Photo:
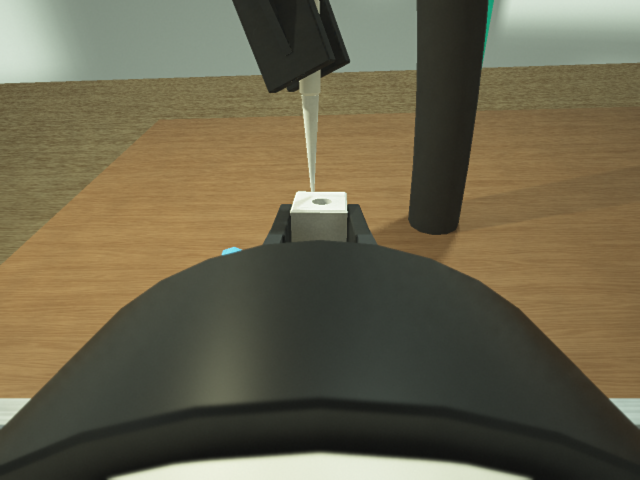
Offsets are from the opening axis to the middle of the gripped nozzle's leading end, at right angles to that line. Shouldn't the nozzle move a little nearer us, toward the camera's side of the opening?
Yes
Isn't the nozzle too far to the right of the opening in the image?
No
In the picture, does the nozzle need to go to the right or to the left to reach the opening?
It needs to go to the right.
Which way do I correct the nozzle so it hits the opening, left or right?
right
